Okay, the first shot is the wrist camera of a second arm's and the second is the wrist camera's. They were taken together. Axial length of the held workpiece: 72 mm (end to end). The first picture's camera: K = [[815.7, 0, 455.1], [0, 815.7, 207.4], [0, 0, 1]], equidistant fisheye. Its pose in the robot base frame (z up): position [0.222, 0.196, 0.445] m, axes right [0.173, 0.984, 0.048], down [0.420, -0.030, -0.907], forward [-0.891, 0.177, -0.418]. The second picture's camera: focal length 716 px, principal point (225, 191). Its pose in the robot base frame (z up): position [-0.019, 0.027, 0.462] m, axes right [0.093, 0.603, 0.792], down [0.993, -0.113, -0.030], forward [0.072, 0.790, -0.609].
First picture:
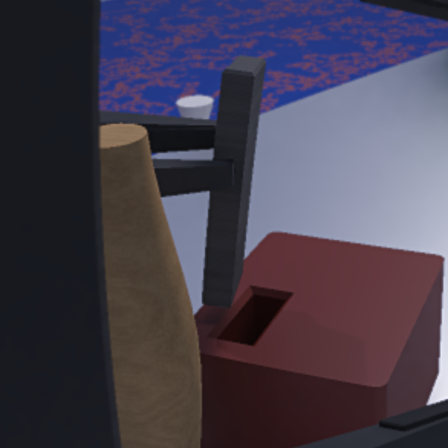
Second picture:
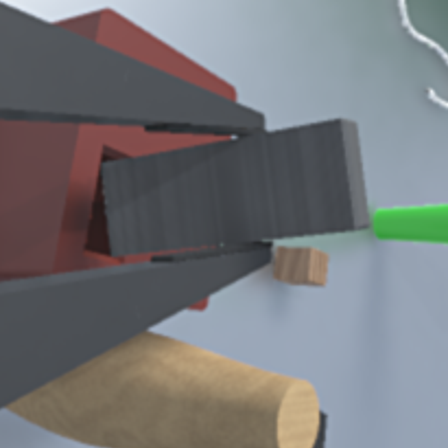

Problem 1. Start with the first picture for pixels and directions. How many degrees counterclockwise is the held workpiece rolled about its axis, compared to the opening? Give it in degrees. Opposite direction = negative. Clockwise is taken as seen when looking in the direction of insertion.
17
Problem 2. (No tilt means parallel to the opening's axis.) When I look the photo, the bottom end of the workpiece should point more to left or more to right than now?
right
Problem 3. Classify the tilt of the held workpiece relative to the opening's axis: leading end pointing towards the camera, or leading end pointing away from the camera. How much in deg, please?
4 deg towards
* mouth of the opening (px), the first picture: (252, 314)
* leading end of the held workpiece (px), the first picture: (222, 289)
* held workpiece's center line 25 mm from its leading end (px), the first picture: (229, 216)
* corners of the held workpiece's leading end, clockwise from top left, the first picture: (218, 272), (239, 275), (228, 308), (205, 305)
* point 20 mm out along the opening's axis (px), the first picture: (247, 259)
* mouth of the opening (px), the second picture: (113, 205)
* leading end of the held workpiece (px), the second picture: (114, 209)
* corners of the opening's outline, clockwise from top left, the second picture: (106, 152), (135, 164), (119, 258), (89, 250)
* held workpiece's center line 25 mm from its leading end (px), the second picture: (188, 198)
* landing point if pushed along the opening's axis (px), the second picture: (91, 210)
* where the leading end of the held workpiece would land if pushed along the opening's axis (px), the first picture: (225, 315)
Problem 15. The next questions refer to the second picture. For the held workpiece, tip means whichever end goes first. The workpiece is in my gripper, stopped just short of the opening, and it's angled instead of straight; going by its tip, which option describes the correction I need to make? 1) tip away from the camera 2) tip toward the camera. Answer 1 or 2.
1
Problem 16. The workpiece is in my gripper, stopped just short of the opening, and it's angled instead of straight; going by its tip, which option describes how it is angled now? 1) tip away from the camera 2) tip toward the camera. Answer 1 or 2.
2
